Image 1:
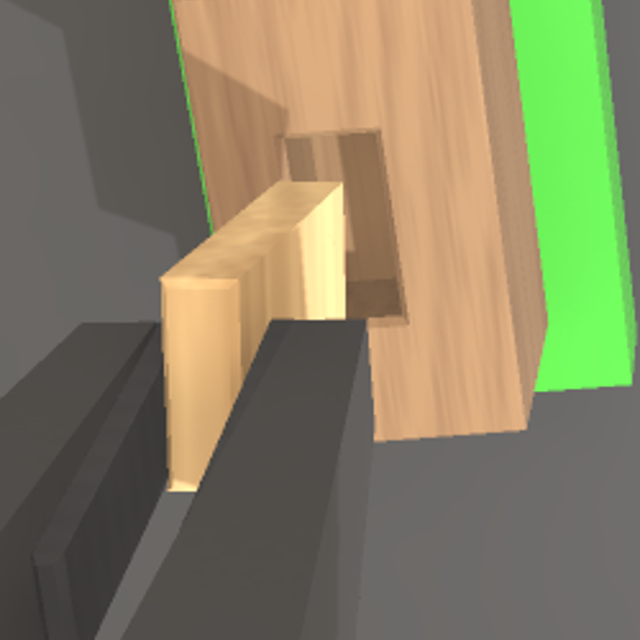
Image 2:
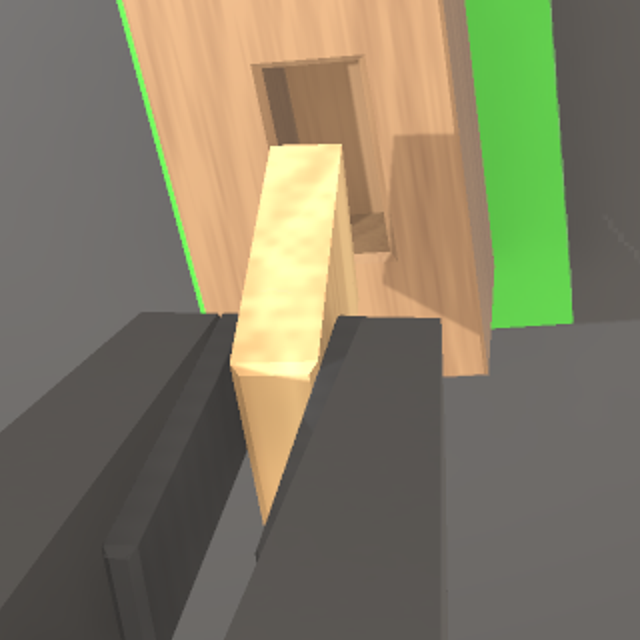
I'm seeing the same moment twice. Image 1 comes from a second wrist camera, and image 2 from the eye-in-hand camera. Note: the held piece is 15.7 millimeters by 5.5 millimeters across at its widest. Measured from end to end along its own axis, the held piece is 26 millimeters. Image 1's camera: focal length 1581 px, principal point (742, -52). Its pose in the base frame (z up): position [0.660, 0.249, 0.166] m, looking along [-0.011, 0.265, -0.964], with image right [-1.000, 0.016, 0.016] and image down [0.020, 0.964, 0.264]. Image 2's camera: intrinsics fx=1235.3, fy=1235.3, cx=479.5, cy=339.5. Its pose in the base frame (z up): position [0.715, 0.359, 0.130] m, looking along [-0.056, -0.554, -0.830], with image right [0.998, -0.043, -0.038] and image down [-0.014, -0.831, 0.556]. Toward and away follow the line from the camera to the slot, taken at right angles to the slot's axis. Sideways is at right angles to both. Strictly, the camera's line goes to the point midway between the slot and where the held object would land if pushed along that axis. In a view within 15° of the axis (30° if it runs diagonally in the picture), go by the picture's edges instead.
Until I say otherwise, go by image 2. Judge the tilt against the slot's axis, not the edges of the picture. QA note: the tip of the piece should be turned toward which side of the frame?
Right
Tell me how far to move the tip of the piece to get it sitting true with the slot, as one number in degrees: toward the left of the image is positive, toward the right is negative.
-6°
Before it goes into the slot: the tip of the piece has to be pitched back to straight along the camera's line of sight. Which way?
Away from the lens
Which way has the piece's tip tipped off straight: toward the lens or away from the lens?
Toward the lens, by 6°.
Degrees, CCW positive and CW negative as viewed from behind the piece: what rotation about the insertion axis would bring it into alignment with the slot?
5°
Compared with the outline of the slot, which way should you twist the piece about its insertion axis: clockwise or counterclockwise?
Twist it counterclockwise.
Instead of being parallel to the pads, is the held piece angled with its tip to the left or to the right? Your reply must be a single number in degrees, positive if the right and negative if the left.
-5
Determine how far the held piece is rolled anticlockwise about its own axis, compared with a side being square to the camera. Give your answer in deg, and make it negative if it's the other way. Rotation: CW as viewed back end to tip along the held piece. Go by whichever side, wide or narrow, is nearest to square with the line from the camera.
12
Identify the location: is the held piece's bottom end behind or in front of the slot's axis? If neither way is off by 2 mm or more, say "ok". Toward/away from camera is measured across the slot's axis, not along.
ok
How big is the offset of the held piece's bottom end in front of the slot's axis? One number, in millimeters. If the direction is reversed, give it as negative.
-0.6
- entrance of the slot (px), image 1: (342, 232)
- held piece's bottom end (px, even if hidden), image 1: (315, 268)
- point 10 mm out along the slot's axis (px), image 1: (315, 283)
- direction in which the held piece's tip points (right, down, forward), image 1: [0.04, -0.13, 0.99]
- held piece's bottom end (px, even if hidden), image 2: (317, 222)
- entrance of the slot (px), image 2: (327, 167)
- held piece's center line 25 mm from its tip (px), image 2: (289, 444)
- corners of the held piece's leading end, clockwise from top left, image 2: (279, 147), (335, 146), (351, 289), (300, 291)
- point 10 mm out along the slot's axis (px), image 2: (310, 221)
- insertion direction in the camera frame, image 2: [0.04, -0.56, 0.83]
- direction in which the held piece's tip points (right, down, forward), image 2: [-0.02, -0.67, 0.74]
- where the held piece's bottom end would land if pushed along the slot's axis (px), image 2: (331, 175)
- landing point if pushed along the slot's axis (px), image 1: (338, 224)
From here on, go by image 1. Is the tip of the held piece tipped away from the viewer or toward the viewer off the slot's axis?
away
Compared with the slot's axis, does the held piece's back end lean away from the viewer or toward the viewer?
toward
